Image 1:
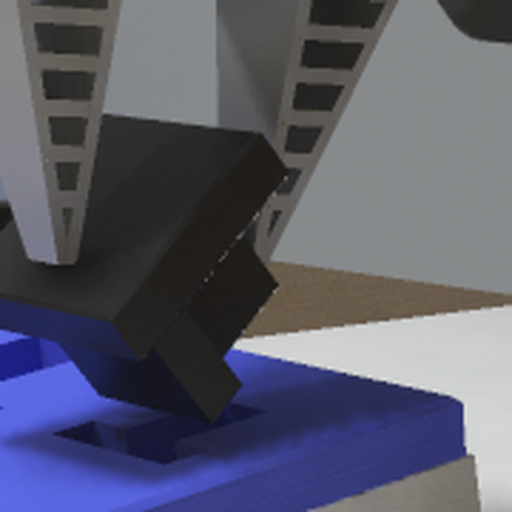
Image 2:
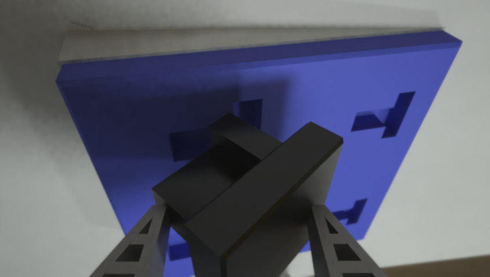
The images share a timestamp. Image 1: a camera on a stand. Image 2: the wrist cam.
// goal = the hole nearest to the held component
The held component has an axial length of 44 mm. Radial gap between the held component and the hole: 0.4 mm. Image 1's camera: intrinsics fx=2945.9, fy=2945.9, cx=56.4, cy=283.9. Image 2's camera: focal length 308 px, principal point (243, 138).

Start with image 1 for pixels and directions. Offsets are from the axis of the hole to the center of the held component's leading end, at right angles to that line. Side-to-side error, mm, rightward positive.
8.3 mm
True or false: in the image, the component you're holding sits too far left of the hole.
False
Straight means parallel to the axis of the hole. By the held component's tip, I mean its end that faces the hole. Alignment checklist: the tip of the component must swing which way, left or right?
left
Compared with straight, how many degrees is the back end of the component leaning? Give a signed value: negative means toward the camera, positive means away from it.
-23°
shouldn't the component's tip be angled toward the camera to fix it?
yes
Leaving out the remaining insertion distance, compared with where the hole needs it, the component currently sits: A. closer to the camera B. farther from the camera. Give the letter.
B
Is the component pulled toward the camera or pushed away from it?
pushed
